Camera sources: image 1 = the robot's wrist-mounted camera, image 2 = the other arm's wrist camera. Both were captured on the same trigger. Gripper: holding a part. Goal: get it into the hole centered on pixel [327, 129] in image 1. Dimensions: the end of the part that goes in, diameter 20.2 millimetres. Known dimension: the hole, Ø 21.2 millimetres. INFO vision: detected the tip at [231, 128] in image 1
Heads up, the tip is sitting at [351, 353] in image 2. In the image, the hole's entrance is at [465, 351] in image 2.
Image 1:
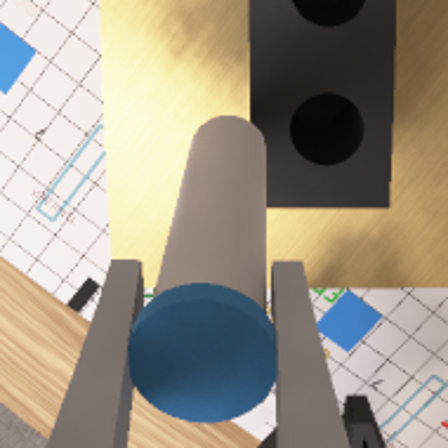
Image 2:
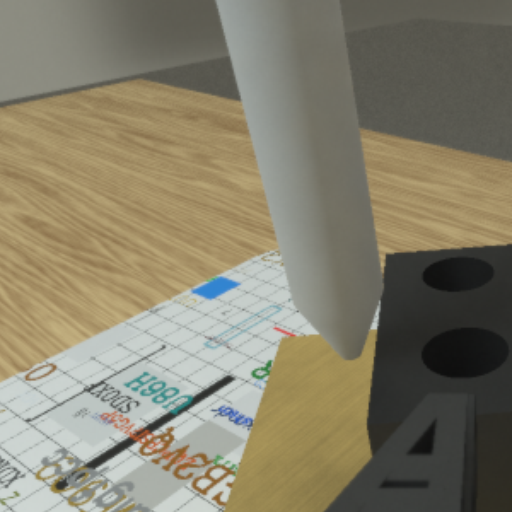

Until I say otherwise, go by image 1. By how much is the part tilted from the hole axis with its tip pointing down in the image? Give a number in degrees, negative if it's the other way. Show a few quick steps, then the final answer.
Tip at [231, 128]
50 mm back along its center line: [222, 200]
If it were straight, that would be at [222, 181]
The difference has a component of 19.4 px down in the image
At about 4.21 px/mm, that's 19.4 / 4.21 = 4.6 mm
Its tail end leans asin(4.6 / 50) = 5° that way, so its tip points up in the image
Final answer: -5
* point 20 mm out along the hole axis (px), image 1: [332, 148]
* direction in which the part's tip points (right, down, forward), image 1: [0.04, -0.34, 0.94]
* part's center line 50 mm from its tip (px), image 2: [311, 159]
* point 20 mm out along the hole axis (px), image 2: [459, 279]
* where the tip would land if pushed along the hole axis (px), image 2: [352, 359]
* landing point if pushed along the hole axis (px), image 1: [231, 127]

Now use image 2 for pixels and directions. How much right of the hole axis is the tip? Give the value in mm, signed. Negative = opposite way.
-27.0

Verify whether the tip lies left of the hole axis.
yes
